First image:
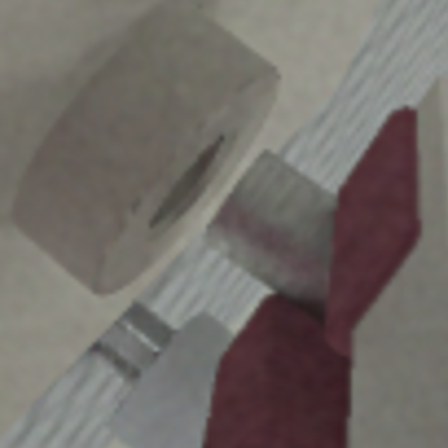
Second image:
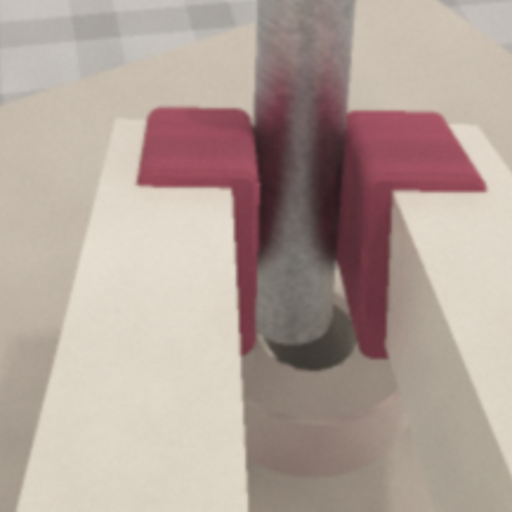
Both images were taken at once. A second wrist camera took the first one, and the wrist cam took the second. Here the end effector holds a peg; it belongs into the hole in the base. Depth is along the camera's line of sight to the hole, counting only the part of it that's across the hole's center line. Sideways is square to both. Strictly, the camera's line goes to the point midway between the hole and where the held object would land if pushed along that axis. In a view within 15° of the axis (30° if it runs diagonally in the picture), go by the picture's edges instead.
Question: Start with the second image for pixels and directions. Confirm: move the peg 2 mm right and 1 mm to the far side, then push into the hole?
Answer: No. Tilt the peg's tail end 5° to the near side, pivoting on its tip. Then make that move, and guide it straight in.

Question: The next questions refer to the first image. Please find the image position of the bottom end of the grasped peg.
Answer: (234, 194)

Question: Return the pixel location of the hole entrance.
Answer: (192, 186)

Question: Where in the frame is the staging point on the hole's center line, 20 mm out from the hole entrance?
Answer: (388, 335)

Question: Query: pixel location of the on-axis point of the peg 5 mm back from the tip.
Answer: (285, 230)

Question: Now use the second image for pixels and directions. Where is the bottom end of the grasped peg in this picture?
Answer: (289, 313)

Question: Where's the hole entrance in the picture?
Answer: (310, 327)

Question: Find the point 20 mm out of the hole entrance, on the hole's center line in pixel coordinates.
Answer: (321, 191)

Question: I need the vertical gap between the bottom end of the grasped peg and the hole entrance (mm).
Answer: 4 mm

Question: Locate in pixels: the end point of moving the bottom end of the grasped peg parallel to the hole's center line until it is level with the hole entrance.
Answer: (287, 335)

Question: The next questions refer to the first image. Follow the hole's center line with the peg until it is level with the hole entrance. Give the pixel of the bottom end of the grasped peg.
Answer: (200, 167)

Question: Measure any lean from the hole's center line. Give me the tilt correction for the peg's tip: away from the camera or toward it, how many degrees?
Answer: Away from the camera, 5°

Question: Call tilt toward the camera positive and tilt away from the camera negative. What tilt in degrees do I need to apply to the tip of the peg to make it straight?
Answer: -5°

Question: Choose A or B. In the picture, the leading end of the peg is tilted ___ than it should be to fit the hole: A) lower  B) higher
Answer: A

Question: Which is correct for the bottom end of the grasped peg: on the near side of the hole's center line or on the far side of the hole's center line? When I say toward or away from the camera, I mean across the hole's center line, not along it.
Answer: Near side
